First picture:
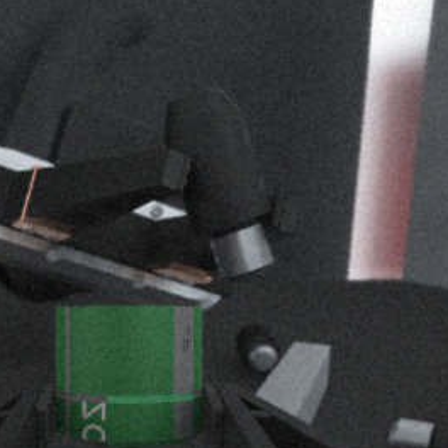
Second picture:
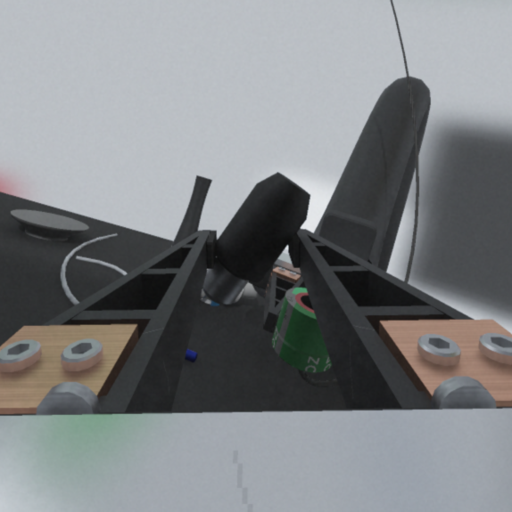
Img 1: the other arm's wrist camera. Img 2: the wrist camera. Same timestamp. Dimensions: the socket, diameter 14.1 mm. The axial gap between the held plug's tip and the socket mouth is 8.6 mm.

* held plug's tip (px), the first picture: (249, 276)
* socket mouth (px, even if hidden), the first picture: (128, 307)
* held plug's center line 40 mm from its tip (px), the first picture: (200, 121)
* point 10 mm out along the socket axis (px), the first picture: (128, 254)
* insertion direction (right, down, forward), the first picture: [0.00, 1.00, 0.00]
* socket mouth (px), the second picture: (316, 303)
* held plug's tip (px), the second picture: (214, 294)
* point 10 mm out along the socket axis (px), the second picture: (322, 282)
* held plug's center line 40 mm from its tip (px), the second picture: (282, 199)
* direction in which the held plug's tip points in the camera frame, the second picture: [-0.57, 0.81, 0.14]
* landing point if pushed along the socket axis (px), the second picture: (208, 317)
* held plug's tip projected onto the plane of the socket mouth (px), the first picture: (249, 310)
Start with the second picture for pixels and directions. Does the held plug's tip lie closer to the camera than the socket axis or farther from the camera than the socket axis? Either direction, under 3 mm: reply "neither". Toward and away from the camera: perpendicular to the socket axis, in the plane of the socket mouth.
closer
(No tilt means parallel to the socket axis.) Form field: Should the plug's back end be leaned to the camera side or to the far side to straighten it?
The back end should be leaned 4.3° to the camera side.
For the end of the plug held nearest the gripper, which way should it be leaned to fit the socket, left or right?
left
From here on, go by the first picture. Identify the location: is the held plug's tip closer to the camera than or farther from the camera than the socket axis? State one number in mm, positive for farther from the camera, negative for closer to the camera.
+47
